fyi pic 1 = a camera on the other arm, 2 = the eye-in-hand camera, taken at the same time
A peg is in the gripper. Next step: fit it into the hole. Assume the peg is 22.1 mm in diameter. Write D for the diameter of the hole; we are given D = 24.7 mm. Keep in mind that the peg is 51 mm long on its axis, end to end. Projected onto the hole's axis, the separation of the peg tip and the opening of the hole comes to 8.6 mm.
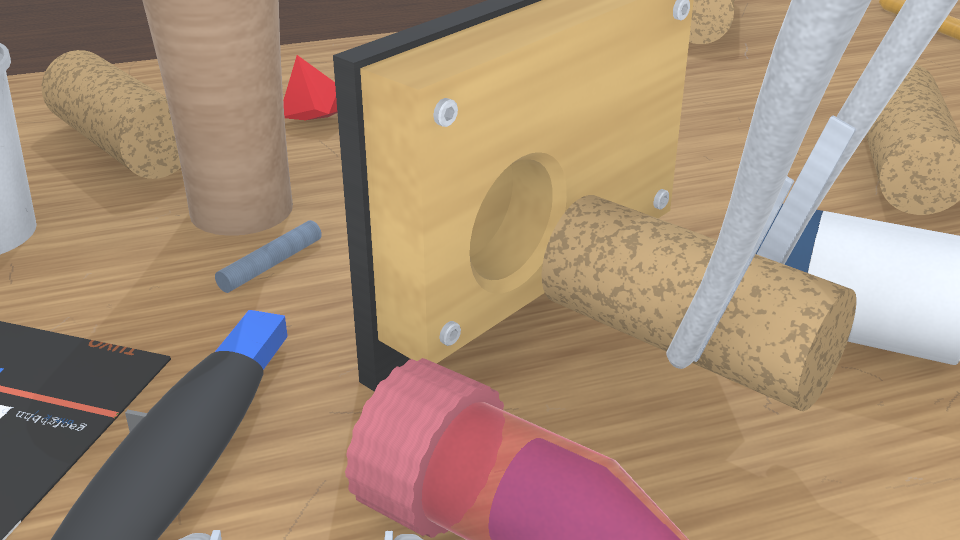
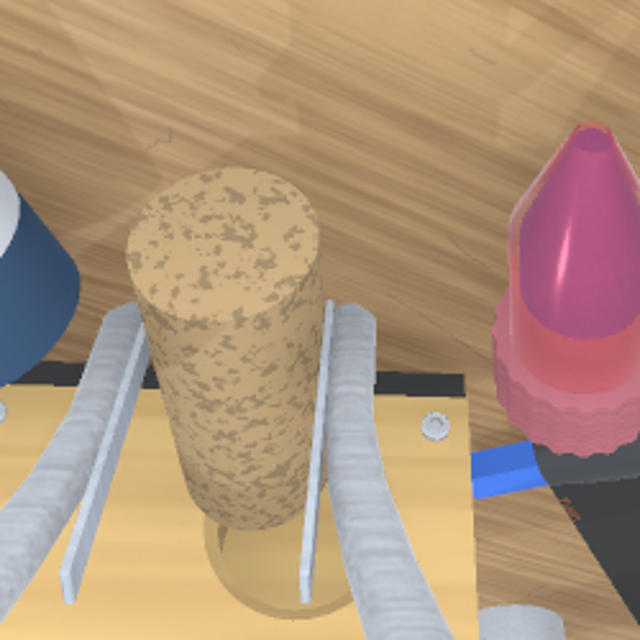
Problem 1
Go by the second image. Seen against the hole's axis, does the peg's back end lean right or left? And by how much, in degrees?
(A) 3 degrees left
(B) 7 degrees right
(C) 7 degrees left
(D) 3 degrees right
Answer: A
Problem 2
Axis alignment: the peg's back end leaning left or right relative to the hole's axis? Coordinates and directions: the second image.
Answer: Left
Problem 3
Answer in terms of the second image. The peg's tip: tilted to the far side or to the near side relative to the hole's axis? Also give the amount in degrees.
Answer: 1 degree to the near side
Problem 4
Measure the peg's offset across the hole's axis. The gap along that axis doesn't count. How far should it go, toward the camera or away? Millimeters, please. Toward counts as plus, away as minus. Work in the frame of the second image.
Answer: +5.8 mm
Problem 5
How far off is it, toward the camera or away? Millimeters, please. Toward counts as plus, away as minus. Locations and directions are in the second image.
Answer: -5.8 mm
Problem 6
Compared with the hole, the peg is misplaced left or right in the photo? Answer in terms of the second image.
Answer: Left
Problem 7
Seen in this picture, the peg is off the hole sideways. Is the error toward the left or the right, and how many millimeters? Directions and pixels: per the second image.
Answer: Toward the left, 5.9 mm
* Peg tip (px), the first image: (575, 249)
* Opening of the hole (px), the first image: (520, 224)
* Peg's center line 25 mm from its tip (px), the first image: (689, 295)
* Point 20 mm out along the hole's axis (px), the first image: (604, 261)
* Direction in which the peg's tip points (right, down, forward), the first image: [-0.77, -0.34, 0.54]
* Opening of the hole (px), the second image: (301, 516)
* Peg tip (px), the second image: (259, 454)
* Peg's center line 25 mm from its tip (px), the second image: (244, 362)
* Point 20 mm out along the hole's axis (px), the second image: (300, 451)
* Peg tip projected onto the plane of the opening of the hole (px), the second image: (260, 482)
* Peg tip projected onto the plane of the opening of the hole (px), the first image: (541, 234)
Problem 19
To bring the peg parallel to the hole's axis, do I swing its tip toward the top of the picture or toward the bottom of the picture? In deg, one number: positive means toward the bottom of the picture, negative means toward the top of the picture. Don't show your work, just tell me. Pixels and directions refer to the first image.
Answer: -2
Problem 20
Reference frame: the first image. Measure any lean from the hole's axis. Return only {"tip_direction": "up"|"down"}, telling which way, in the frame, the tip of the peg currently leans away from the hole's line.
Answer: {"tip_direction": "down"}
